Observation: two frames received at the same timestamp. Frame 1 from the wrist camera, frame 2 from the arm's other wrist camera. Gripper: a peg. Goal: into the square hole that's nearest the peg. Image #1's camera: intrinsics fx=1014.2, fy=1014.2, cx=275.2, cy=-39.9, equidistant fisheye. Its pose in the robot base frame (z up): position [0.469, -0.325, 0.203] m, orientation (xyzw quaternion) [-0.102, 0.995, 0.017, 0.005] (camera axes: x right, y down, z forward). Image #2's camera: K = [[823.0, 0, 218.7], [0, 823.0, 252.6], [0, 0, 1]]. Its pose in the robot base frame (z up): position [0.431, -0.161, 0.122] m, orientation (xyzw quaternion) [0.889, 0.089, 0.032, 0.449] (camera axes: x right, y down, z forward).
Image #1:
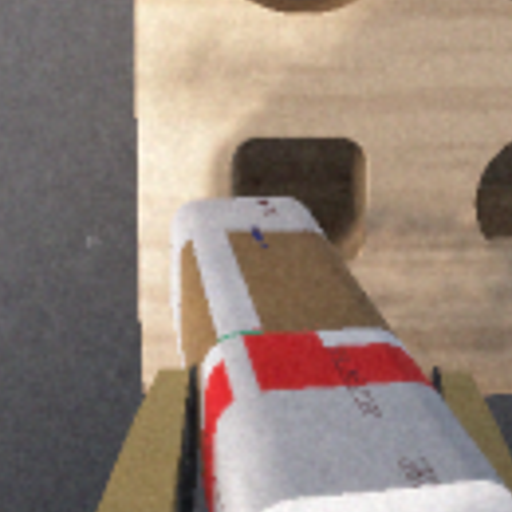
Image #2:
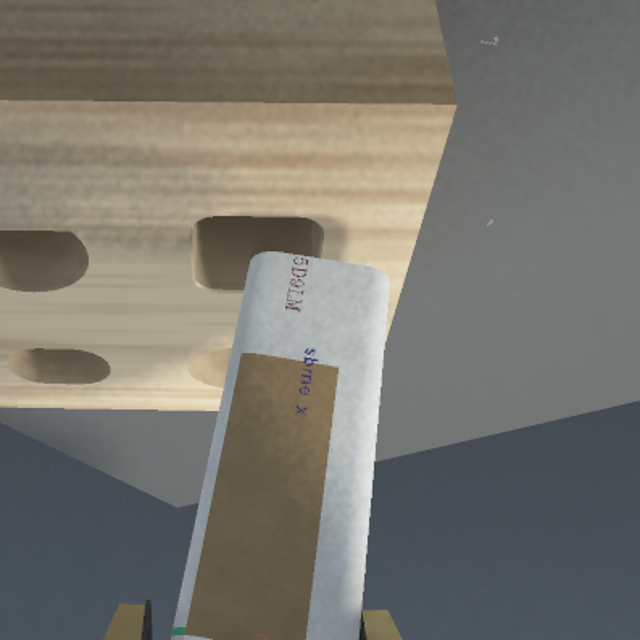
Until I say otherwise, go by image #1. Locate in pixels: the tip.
(240, 263)

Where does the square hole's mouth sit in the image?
(299, 202)

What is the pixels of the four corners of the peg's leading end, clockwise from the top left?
(171, 198), (310, 196), (307, 324), (171, 328)

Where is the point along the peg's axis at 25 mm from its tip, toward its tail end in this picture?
(263, 320)

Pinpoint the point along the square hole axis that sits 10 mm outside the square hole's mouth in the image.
(300, 218)

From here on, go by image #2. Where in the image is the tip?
(314, 298)

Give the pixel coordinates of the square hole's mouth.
(255, 257)

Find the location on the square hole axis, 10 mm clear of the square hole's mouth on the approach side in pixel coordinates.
(255, 303)

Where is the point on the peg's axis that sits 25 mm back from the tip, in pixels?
(294, 437)

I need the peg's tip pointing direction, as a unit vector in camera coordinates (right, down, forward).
[0.19, -0.79, 0.58]

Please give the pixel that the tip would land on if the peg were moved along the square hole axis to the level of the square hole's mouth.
(311, 234)

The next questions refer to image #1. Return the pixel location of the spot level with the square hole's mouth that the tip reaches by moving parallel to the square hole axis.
(244, 239)

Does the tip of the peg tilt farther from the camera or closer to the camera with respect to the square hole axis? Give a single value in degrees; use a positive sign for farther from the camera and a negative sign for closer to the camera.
1

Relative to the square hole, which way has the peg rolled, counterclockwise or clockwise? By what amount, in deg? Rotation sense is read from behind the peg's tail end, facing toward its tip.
1 degree clockwise

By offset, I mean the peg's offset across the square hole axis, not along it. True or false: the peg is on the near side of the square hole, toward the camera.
False

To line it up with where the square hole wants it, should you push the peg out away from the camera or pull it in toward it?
Pull in

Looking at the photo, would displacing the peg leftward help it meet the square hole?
No

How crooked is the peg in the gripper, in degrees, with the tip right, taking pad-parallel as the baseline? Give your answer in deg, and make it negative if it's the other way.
-10

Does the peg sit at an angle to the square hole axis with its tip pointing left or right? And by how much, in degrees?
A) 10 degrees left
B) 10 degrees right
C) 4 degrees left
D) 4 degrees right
A

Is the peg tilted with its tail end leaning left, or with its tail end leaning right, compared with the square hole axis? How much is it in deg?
10 degrees right
